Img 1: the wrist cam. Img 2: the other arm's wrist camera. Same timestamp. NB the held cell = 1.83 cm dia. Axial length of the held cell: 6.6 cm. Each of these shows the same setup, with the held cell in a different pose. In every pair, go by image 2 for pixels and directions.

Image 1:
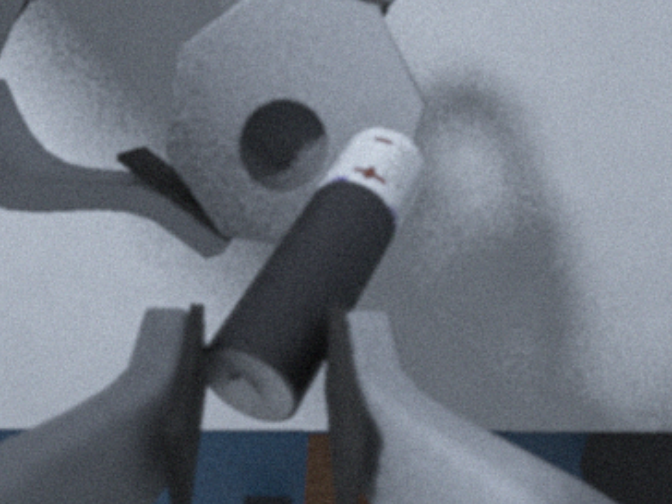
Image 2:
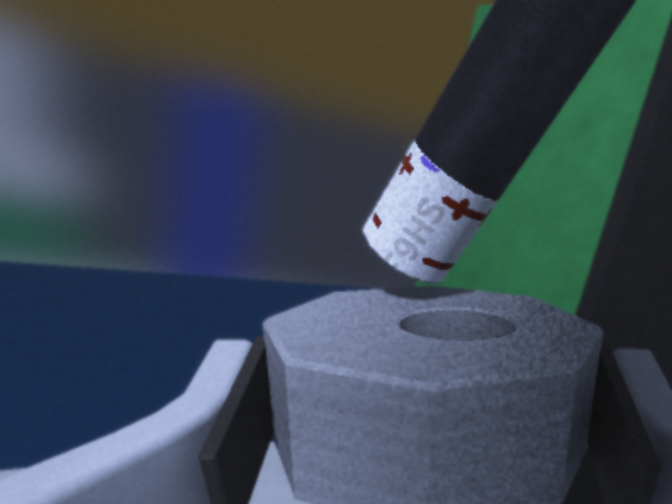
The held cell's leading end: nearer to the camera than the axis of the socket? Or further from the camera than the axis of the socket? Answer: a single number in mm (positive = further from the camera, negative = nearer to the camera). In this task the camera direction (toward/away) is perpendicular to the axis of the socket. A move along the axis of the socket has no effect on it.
19.1
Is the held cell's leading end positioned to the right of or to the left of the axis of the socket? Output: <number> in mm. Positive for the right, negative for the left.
-10.1
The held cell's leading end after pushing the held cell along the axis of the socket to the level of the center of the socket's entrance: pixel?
[403, 294]

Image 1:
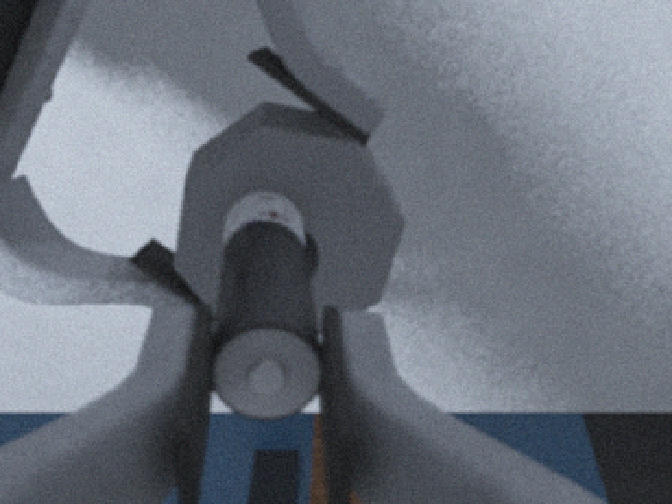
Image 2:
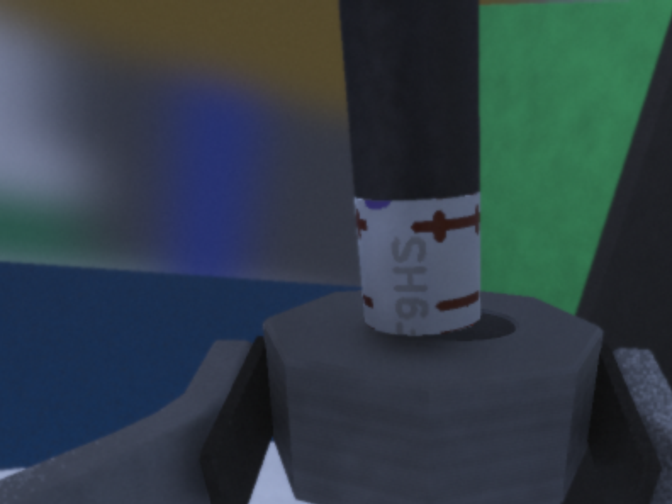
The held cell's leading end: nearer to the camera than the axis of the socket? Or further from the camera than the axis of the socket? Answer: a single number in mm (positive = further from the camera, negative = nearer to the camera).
-8.3
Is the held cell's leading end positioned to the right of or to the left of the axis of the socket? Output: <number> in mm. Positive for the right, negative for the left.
-5.7
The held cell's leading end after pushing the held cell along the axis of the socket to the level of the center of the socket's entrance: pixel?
[422, 335]

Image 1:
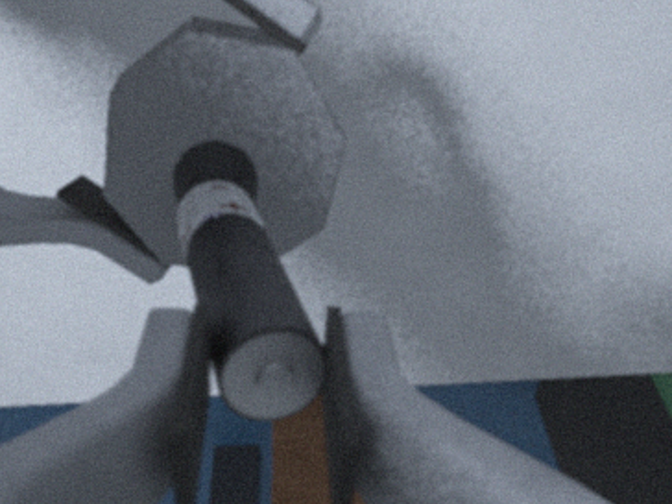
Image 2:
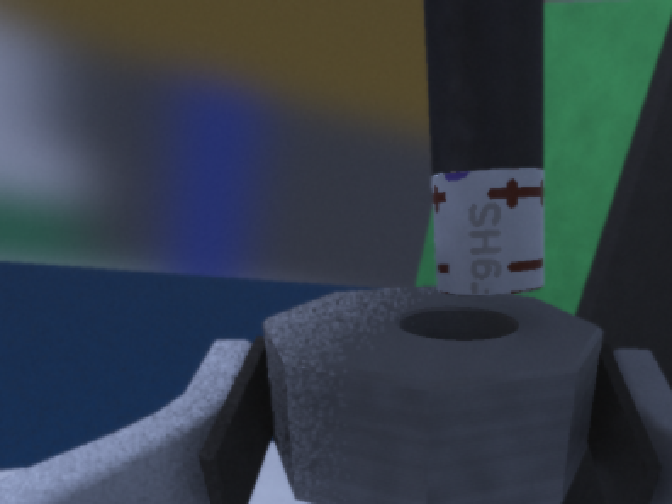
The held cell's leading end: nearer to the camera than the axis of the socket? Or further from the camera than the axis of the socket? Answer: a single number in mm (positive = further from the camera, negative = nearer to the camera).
3.6
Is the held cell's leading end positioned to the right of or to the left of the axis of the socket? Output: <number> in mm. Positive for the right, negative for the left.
5.3
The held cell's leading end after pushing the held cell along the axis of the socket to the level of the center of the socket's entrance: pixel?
[488, 317]

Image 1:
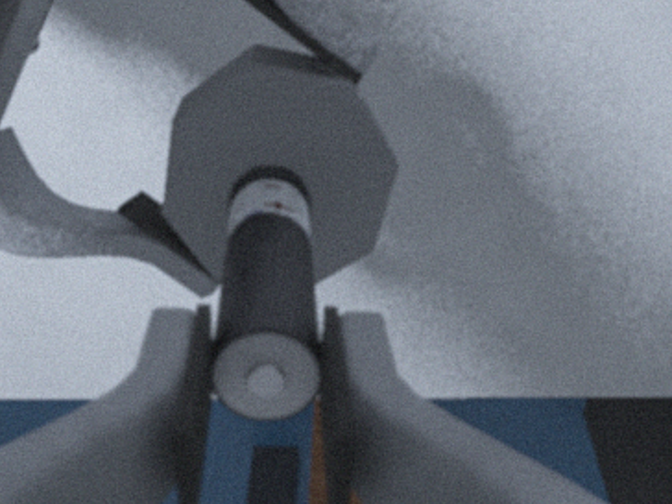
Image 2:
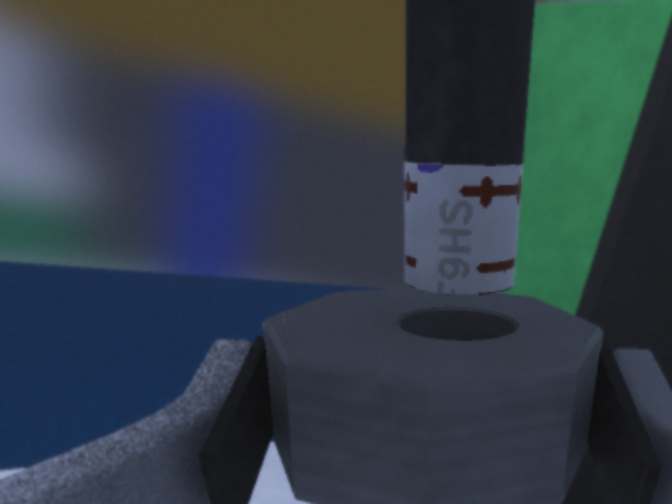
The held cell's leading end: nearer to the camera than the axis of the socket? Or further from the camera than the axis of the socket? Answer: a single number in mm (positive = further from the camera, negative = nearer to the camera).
0.0
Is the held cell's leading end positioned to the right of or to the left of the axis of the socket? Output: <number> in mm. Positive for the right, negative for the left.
0.0
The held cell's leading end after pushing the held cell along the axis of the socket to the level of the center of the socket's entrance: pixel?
[457, 322]
